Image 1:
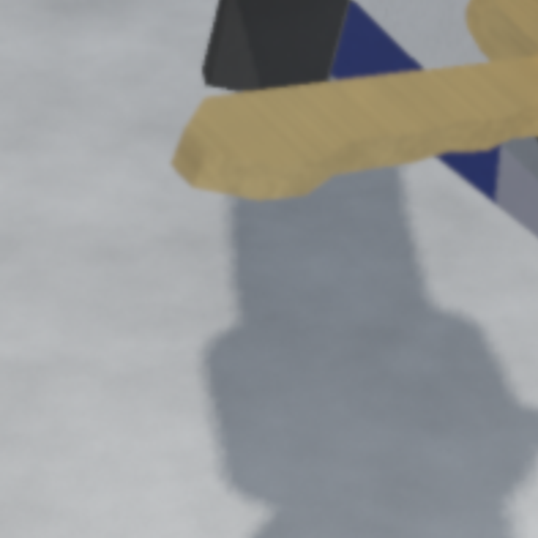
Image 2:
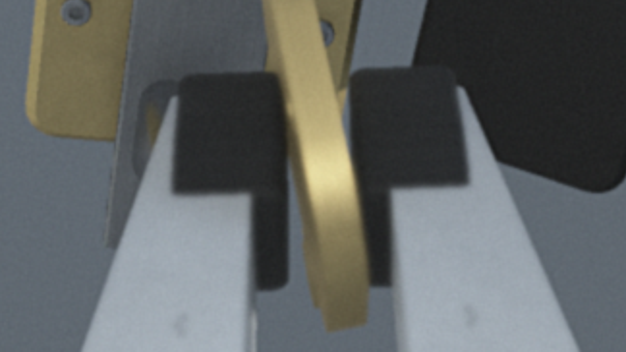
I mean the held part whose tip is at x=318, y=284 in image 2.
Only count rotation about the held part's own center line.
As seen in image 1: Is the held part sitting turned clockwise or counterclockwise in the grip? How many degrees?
10 degrees clockwise

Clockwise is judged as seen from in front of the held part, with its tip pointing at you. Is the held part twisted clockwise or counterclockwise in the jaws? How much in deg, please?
10 degrees clockwise

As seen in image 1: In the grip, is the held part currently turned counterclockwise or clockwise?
Clockwise

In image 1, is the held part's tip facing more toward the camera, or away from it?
Toward
